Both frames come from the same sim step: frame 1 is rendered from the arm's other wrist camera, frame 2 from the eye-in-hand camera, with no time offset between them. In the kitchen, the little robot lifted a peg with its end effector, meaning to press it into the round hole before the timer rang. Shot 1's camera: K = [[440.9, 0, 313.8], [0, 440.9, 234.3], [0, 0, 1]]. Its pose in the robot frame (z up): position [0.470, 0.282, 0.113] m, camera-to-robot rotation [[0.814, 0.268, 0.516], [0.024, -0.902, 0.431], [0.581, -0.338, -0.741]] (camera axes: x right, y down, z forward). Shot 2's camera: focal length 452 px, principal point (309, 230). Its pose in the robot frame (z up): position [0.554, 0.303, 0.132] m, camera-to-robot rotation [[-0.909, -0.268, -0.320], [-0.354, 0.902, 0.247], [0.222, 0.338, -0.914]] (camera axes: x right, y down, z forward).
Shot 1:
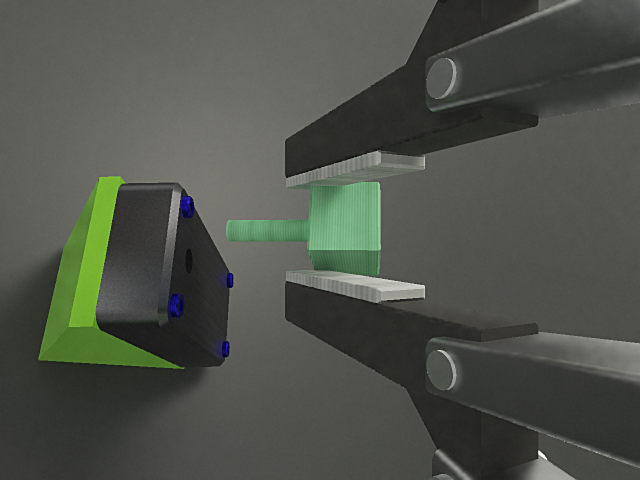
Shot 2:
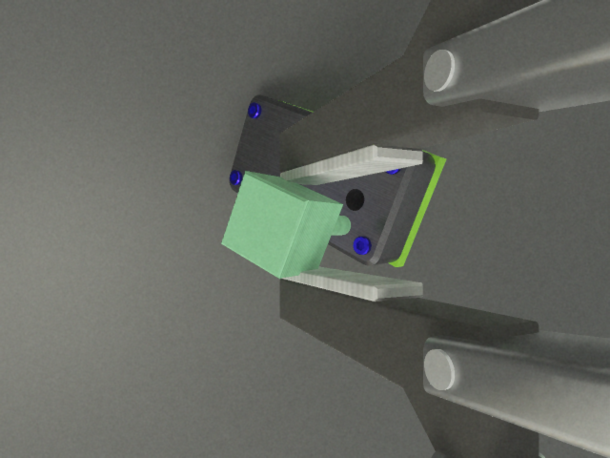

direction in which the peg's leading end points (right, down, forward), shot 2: [0.51, 0.00, 0.86]

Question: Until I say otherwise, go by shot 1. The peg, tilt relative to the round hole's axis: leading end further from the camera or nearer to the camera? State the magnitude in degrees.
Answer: 7.6° further

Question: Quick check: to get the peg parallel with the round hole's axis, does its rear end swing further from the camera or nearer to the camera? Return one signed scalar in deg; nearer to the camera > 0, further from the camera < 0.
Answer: -7.6

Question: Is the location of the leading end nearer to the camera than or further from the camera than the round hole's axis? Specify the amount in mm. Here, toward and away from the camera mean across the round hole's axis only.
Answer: 3 mm nearer

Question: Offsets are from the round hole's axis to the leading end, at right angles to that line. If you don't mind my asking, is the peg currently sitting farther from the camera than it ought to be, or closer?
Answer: closer
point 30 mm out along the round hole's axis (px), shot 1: (310, 258)
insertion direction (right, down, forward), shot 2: [0.62, -0.02, 0.78]
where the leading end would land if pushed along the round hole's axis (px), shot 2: (362, 225)
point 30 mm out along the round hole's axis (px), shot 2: (285, 195)
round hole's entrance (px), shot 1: (189, 261)

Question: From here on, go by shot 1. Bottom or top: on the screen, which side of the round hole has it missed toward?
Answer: top

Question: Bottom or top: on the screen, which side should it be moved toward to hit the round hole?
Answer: bottom
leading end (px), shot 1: (229, 230)
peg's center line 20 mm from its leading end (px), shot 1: (311, 230)
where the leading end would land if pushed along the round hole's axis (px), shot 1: (185, 231)
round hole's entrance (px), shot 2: (354, 199)
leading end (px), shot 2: (342, 225)
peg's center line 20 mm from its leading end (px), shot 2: (302, 224)

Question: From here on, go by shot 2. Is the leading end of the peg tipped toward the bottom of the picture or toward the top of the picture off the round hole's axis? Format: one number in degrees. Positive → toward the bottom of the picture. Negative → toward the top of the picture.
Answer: 1.3
